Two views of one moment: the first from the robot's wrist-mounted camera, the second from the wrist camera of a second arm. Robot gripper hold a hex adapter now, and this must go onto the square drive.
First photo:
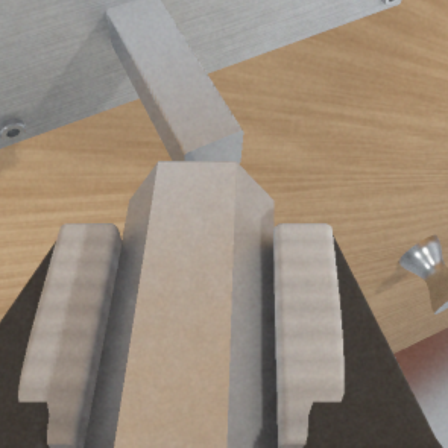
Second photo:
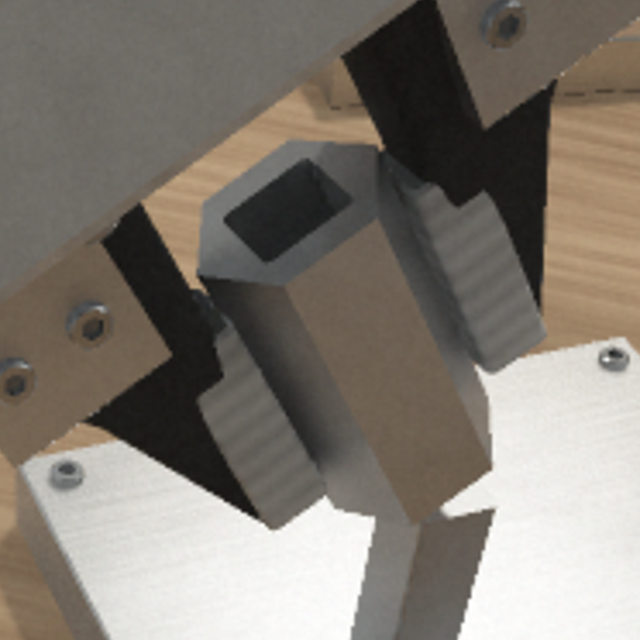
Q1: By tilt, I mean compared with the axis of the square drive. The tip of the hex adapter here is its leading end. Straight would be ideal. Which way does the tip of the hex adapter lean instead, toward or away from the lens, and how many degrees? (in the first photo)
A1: Away from the lens, 14.7°

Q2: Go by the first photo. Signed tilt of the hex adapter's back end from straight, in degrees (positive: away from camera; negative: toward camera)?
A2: -14.7°

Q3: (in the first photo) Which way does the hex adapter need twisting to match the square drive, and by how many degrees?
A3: Clockwise, 2.7°

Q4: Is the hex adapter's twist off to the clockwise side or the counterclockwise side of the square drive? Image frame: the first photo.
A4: counterclockwise

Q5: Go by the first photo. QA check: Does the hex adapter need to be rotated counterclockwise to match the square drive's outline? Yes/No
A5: No

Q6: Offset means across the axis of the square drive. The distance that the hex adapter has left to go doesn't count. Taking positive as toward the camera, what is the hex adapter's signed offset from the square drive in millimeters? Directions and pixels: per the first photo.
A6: +1.5 mm

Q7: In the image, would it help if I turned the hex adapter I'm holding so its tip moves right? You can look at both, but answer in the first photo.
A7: No

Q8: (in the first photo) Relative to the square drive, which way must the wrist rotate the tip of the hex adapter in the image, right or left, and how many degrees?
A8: Left, 26.4 degrees

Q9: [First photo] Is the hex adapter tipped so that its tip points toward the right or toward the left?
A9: Its tip points toward the right.

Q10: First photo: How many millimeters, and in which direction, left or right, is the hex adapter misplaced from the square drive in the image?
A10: 4.3 mm, left
